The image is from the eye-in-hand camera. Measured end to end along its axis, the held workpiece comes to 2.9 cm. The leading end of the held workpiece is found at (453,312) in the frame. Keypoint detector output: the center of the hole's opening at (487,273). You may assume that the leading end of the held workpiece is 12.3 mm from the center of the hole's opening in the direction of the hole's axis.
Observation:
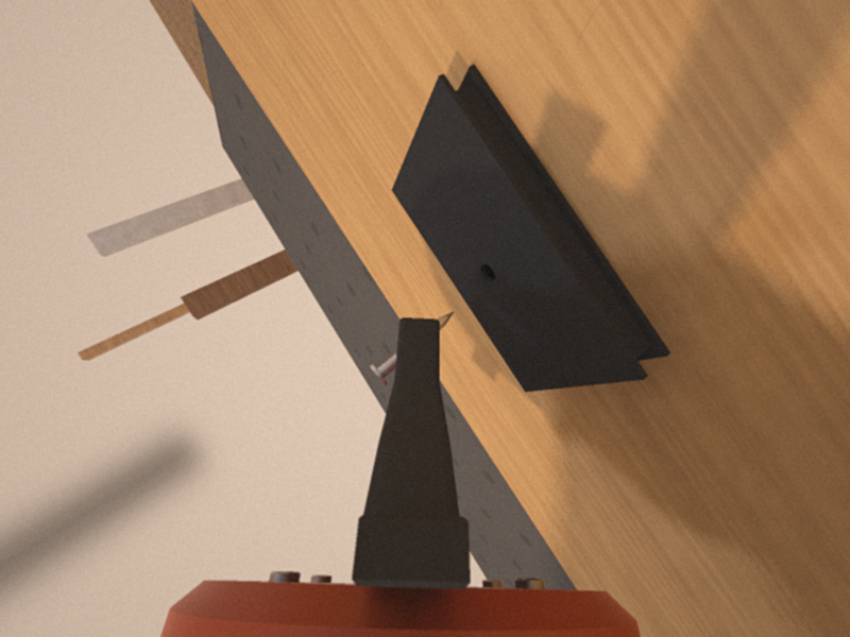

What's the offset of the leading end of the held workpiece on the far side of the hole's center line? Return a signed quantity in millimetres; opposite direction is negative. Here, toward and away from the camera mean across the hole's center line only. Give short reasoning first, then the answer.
Leading end at (453,312), hole at (487,273)
Gap along the axis ≈ 12.3 mm
Pushed straight in, it lands at (482,292)
Its miss has a component of 14.8 px further from the camera
Scale that way ≈ 1.85 px/mm
Offset = 14.8 / 1.85 = 8.0 mm
Final answer: 8.0
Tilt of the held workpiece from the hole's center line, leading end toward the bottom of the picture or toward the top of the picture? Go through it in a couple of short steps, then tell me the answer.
Leading end at (453,312)
20 mm back along its center line: (401,355)
If it were straight, that would be at (399,347)
The difference has a component of 8.8 px toward the bottom of the picture
At about 3.52 px/mm, that's 8.8 / 3.52 = 2.5 mm
Its rear end leans asin(2.5 / 20) = 7° that way, so its leading end points toward the top of the picture
Final answer: Up
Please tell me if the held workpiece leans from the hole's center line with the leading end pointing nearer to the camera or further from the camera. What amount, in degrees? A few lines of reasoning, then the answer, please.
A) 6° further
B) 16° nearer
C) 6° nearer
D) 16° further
If it were straight, the held workpiece would be seen about 63° from end-on
It's seen about 79° from end-on
Its rear end leans 79 - 63 = 16° further from the camera, so its leading end points nearer to the camera
Final answer: B
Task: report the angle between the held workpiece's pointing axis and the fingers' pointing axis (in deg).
52°
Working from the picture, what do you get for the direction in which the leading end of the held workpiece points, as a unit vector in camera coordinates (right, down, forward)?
[0.76, -0.63, 0.14]
